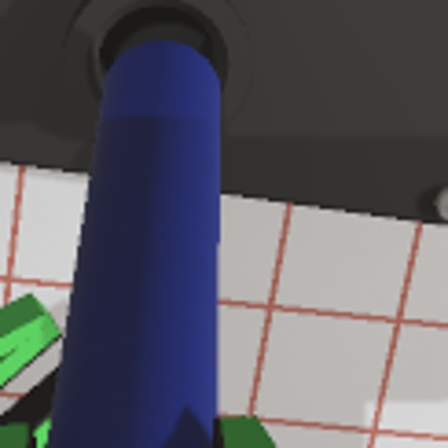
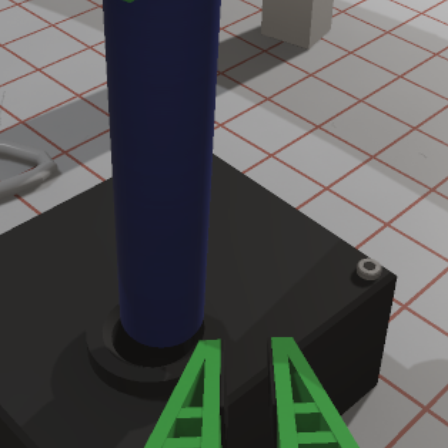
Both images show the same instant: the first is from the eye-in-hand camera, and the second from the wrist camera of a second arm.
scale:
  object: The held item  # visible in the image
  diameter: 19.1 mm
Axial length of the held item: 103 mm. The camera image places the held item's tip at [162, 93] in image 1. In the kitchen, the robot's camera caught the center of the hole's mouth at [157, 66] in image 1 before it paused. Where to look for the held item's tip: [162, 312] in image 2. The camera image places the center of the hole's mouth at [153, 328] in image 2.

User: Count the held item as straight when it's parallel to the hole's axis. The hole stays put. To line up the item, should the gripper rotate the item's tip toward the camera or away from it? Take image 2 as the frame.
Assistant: Rotate the tip 7° toward the camera.

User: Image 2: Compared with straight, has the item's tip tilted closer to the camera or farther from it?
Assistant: Farther from the camera.

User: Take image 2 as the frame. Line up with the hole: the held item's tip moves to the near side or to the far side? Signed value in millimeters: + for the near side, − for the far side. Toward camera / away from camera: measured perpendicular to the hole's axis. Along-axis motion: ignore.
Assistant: -1.2

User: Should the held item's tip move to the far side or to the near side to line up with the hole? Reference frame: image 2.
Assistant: Far side

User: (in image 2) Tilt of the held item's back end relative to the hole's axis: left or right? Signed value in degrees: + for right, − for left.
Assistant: 1

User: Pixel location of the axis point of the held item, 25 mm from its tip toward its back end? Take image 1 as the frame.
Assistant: [155, 169]

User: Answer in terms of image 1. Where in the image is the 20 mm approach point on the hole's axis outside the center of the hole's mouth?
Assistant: [162, 110]

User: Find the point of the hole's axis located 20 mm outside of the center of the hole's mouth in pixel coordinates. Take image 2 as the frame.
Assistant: [150, 267]

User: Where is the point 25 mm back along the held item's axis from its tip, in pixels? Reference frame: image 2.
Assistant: [162, 241]

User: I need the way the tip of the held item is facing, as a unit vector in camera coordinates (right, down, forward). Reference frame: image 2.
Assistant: [-0.08, 0.71, 0.70]

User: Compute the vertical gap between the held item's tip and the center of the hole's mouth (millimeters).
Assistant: 6.7 mm

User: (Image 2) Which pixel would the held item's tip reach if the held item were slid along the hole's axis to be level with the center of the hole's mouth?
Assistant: [162, 331]

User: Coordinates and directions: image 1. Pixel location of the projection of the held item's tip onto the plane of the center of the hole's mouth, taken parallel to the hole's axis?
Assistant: [160, 79]

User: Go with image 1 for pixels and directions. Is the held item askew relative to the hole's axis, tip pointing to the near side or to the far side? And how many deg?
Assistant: Near side, 5 degrees

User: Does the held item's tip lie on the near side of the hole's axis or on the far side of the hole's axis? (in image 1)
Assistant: Far side

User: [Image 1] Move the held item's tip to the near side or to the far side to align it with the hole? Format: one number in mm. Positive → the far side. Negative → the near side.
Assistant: -2.4
